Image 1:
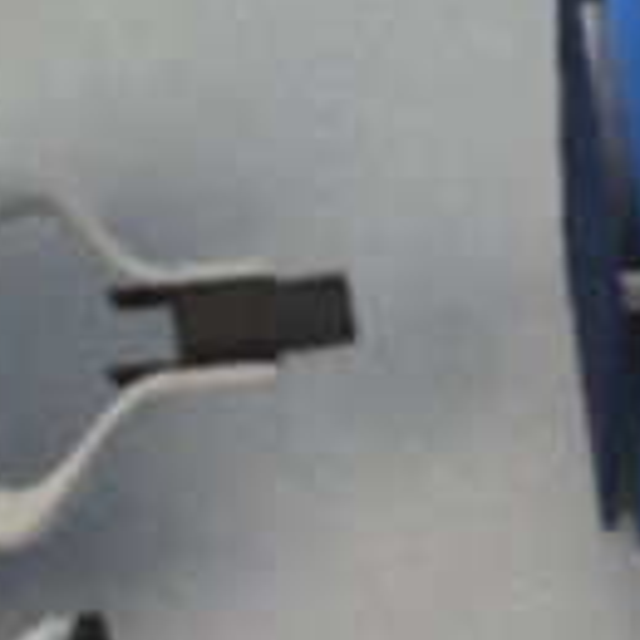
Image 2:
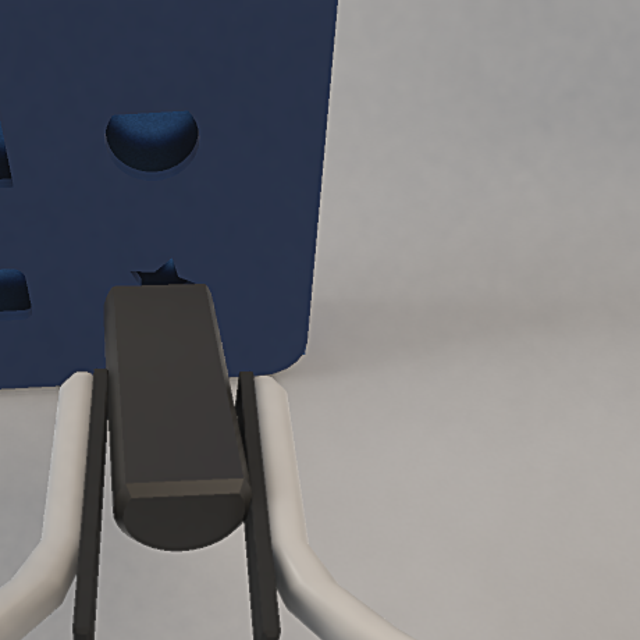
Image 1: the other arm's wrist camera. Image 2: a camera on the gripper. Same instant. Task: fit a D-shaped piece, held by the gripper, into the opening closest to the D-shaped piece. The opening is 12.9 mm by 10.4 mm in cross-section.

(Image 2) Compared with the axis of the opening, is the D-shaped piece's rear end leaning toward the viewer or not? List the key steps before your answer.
If it were straight, the D-shaped piece would be seen about 40° from end-on
It's seen about 39° from end-on
Its rear end leans 40 - 39 = 1° toward the viewer, so its tip points away from the viewer
Answer: Yes
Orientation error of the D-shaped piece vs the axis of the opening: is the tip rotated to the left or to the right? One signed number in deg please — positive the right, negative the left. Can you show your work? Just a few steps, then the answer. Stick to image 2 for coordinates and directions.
Tip at (157,305)
20 mm back along its center line: (176,450)
If it were straight, that would be at (162,456)
The difference has a component of 14.3 px to the right
At about 11.71 px/mm, that's 14.3 / 11.71 = 1.2 mm
Its rear end leans asin(1.2 / 20) = 3° that way, so its tip points to the left
Answer: -3
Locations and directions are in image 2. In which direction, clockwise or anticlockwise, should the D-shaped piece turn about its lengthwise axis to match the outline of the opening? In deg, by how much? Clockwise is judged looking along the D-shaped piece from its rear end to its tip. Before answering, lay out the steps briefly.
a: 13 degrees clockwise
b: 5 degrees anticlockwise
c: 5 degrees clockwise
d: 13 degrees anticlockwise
Across its tip, its midline runs from (111,306) to (204,304)
Matched to the opening, that would run from (111,309) to (204,301)
So it's rolled about 5° clockwise
Answer: b
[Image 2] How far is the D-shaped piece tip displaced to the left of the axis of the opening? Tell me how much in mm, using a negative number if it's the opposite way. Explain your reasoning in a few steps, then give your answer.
Tip at (157,305), opening at (152,140)
Gap along the axis ≈ 36.8 mm
Pushed straight in, it lands at (153,128)
Its miss has a component of 1.3 px to the right
Scale that way ≈ 7.39 px/mm
Offset = 1.3 / 7.39 = 0.2 mm
Answer: -0.2
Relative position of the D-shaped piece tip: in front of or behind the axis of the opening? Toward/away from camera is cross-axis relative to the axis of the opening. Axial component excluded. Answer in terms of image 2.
In front
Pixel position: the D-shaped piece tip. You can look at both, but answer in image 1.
(352,308)
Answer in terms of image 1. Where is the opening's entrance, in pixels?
(587,288)
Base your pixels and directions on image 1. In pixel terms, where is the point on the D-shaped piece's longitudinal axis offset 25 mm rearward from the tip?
(188,330)
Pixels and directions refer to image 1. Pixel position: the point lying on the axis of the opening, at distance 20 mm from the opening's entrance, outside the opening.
(461,301)
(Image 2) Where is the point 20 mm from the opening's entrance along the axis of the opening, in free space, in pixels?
(154,225)
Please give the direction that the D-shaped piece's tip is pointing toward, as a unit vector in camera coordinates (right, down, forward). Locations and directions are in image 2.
[-0.08, -0.66, 0.75]
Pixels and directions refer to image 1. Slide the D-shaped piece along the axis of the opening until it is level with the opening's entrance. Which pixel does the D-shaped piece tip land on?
(588,283)
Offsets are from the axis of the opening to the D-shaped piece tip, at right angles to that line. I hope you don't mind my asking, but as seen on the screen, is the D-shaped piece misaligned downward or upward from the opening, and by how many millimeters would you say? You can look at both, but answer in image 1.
Upward, 0.7 mm
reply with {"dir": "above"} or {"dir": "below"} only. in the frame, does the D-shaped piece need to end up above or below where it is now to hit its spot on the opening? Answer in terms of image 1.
{"dir": "below"}
